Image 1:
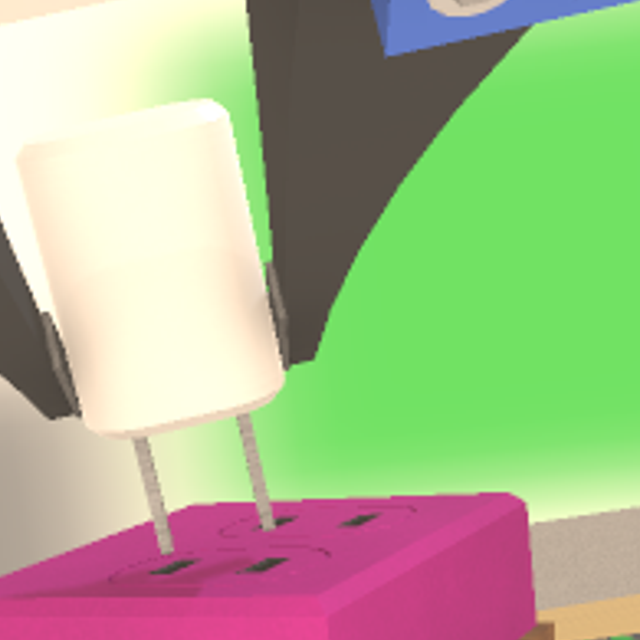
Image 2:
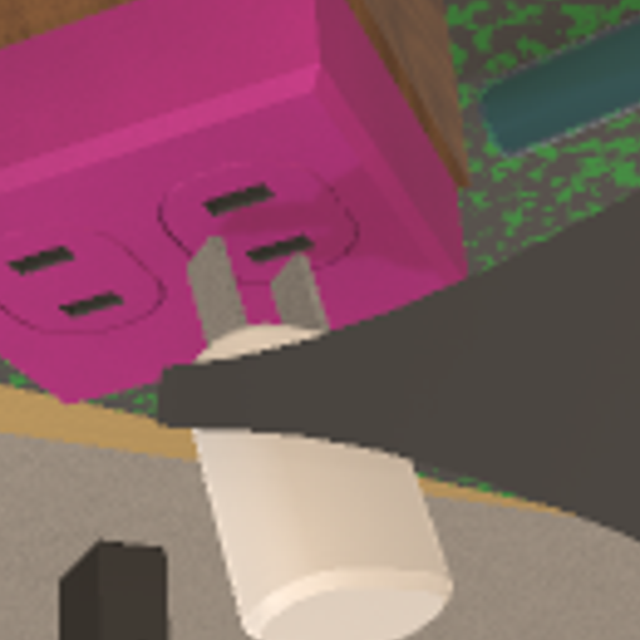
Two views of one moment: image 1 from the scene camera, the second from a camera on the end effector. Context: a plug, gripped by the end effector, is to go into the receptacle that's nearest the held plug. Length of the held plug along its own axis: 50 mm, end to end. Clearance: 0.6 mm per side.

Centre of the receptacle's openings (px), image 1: [218, 566]
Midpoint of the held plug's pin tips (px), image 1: [217, 535]
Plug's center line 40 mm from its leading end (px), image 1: [139, 210]
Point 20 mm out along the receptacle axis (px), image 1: [197, 402]
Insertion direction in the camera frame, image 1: [0.11, 0.96, 0.25]
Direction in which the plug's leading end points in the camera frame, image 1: [0.19, 0.89, 0.41]
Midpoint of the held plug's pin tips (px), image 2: [245, 258]
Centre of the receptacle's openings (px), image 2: [259, 225]
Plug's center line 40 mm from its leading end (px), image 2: [329, 539]
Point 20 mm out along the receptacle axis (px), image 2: [270, 367]
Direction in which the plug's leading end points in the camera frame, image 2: [-0.25, -0.83, 0.50]
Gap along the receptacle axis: 3.3 mm
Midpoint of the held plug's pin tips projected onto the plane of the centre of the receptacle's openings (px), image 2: [244, 236]
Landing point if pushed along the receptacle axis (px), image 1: [220, 561]
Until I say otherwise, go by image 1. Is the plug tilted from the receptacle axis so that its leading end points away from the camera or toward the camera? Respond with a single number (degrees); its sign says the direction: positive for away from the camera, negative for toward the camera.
10
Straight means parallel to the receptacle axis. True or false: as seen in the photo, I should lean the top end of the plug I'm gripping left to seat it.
False
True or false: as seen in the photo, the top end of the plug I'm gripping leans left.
True
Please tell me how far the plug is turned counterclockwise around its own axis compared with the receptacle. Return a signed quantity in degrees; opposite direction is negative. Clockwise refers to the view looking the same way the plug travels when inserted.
32
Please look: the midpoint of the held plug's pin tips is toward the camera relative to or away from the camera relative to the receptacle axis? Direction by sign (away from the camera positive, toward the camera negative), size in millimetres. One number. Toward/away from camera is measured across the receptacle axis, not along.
2.9
